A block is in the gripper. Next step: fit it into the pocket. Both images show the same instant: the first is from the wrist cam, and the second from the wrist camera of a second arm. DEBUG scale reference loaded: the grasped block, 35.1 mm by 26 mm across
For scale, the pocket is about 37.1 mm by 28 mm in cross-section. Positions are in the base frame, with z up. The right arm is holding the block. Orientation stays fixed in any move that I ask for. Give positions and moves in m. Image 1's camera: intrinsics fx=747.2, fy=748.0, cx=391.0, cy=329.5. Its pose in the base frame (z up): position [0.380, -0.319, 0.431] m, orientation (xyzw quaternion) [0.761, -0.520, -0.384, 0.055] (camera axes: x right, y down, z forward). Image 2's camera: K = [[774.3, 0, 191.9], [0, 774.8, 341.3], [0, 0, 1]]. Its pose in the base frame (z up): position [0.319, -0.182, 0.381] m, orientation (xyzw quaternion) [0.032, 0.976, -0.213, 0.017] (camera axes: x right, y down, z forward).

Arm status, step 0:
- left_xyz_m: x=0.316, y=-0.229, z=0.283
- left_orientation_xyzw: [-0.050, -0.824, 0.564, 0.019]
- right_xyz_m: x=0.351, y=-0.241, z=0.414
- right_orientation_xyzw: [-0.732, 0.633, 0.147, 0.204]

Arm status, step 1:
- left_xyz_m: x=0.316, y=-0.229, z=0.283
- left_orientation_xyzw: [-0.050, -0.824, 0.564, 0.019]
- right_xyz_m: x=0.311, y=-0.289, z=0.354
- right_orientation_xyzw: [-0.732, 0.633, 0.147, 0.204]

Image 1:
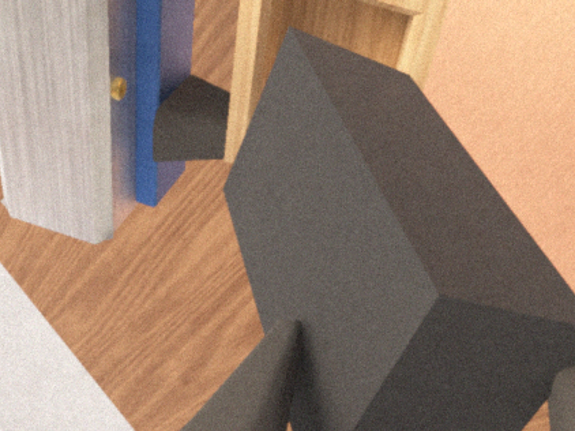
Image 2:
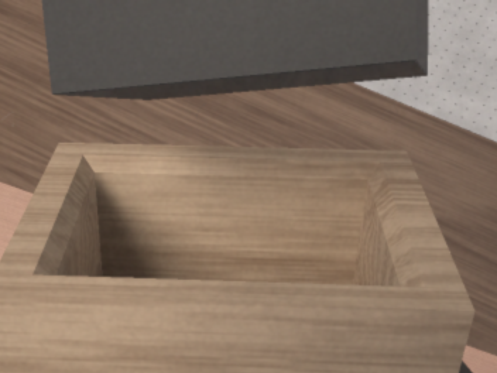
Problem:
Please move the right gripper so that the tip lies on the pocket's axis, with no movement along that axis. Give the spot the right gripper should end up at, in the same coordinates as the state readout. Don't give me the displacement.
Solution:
x=0.313, y=-0.289, z=0.354
